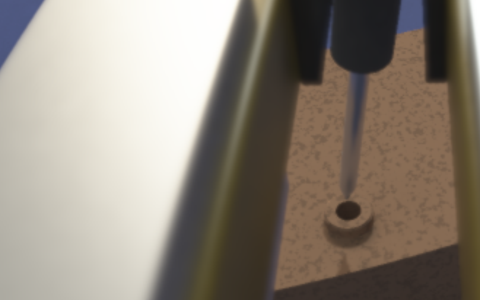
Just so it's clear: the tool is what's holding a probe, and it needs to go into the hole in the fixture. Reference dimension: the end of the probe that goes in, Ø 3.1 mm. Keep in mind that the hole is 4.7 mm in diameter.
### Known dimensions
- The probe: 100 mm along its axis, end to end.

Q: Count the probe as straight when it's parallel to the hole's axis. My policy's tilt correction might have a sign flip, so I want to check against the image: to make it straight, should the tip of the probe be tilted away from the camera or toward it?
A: The tip should be tilted toward the camera.

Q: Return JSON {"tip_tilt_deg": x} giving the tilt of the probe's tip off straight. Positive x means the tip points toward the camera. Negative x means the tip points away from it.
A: {"tip_tilt_deg": -8}

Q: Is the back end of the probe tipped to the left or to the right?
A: right

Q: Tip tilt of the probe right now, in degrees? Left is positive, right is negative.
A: +7°

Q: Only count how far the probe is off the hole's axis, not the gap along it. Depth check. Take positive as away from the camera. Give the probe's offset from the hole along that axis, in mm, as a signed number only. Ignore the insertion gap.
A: -0.8

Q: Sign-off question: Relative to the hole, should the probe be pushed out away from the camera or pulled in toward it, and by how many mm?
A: Out away from the camera, 0.8 mm
